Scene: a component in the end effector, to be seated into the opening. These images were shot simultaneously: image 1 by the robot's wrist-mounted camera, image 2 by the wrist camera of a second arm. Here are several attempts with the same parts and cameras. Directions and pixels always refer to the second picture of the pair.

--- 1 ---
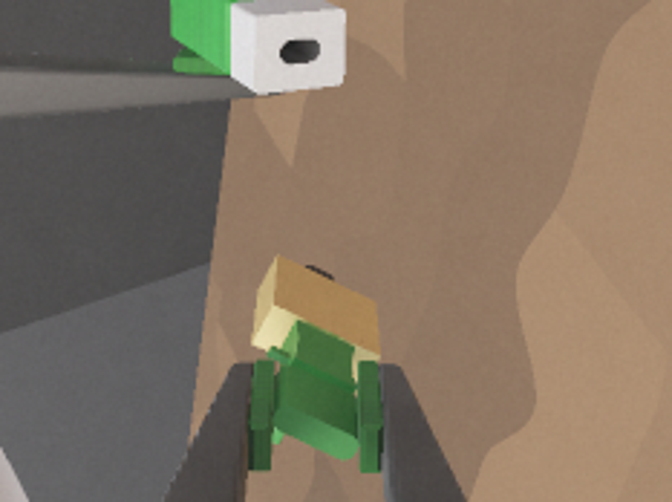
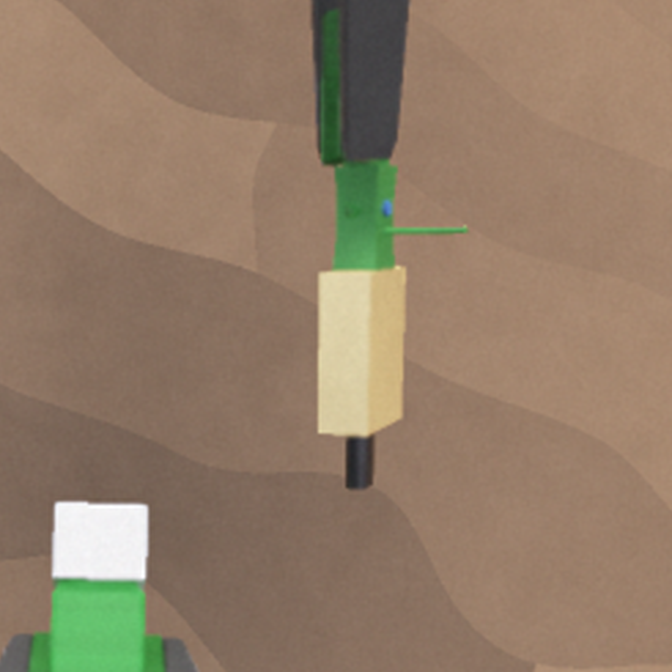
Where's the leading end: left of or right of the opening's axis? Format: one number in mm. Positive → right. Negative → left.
27.2

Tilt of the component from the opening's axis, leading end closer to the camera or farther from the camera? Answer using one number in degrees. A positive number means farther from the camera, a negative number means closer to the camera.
25.5

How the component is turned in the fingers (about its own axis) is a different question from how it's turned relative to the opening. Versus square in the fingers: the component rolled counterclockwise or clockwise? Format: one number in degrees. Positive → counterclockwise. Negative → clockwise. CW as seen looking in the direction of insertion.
-26.9

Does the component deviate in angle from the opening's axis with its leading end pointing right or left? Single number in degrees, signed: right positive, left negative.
0.3

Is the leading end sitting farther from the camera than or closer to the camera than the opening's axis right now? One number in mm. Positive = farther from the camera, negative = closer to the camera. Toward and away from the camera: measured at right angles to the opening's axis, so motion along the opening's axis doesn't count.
3.4
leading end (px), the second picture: (359, 486)
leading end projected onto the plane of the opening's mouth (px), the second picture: (360, 525)
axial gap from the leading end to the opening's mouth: 4.4 mm

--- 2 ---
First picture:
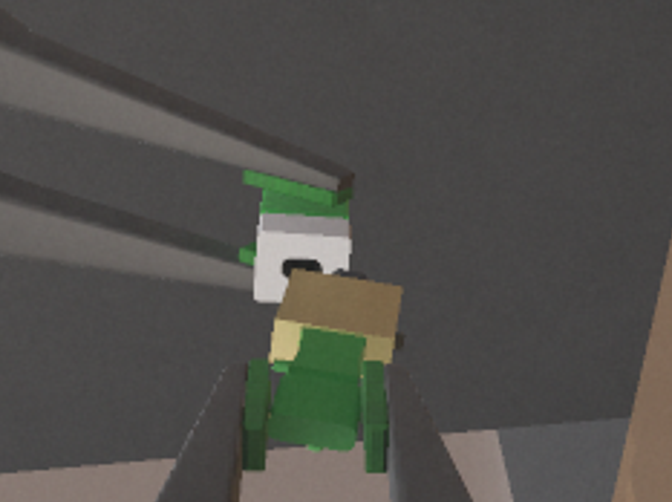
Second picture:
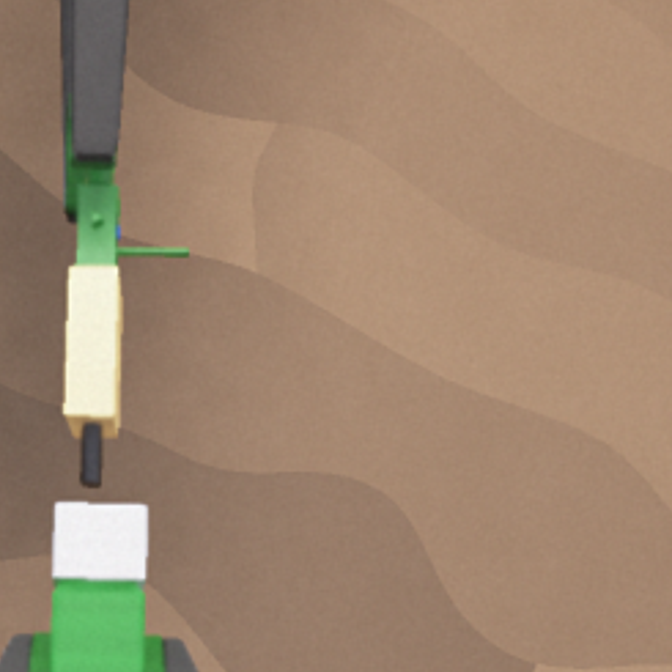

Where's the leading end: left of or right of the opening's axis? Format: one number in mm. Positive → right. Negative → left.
-1.2

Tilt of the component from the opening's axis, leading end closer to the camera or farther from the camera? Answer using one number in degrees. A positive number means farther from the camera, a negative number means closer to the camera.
6.0

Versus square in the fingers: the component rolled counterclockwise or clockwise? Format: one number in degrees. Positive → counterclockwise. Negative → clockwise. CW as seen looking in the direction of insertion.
-7.2

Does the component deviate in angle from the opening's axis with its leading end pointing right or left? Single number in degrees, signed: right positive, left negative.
-0.2

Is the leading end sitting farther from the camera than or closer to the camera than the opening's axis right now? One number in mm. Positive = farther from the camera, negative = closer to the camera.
5.9
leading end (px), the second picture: (90, 484)
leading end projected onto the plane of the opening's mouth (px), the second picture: (89, 529)
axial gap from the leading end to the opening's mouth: 5.1 mm

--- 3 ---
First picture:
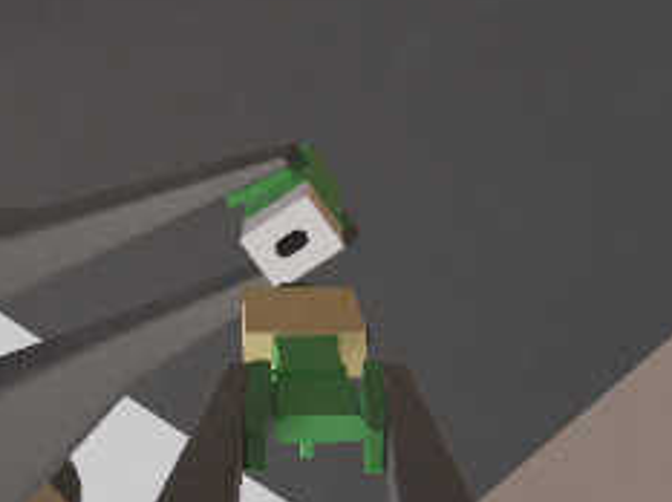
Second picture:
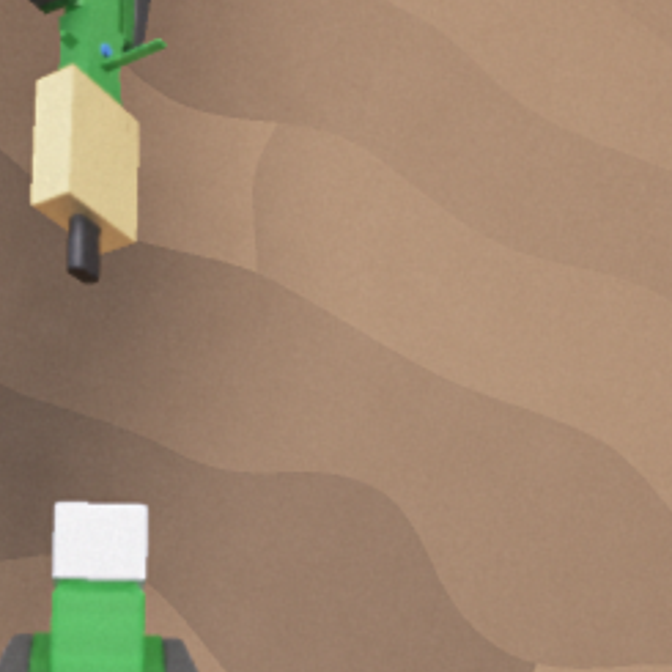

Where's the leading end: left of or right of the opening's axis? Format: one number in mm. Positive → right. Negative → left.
-2.6

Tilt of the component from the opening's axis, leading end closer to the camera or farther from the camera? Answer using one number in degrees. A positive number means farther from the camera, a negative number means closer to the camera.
-5.3

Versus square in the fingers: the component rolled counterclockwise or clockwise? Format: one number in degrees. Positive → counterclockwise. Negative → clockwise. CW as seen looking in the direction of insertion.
-0.2

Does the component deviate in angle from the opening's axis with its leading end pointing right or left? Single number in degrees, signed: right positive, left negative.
-0.2

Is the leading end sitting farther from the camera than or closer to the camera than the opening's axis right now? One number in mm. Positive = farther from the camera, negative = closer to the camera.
2.9
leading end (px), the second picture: (83, 275)
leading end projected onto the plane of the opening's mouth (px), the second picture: (75, 523)
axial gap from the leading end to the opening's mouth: 28.4 mm

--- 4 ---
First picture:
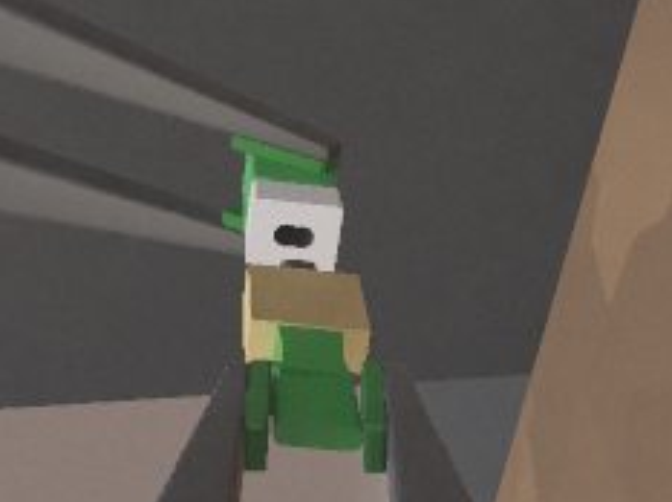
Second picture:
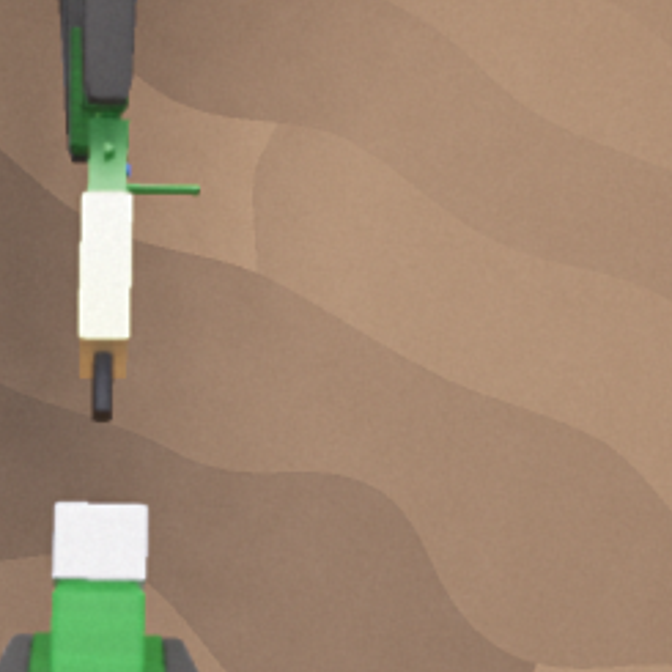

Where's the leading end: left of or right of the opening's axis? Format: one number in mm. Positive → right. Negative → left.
-0.2

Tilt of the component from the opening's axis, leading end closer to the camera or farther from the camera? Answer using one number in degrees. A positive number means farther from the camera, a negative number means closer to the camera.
0.0

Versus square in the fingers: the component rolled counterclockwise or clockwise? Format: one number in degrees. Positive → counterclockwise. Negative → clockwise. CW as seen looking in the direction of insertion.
-7.3

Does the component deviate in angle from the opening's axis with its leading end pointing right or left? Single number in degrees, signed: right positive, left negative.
0.0

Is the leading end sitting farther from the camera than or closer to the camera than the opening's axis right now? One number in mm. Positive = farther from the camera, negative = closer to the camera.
0.0
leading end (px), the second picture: (101, 416)
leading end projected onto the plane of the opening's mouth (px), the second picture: (99, 517)
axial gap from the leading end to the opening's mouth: 11.1 mm
